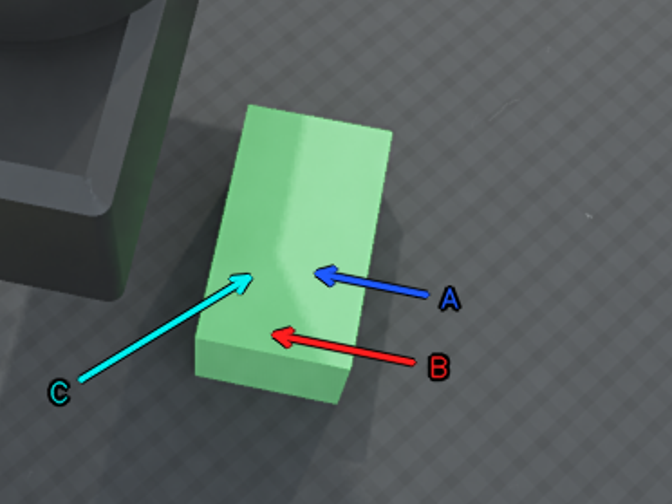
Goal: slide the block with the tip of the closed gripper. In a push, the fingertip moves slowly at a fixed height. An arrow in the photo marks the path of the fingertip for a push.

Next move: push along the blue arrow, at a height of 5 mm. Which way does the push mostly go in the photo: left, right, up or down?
left

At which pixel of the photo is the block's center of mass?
(293, 254)

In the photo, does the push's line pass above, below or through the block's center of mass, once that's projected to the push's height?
Through it

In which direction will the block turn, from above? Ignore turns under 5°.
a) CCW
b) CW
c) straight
c
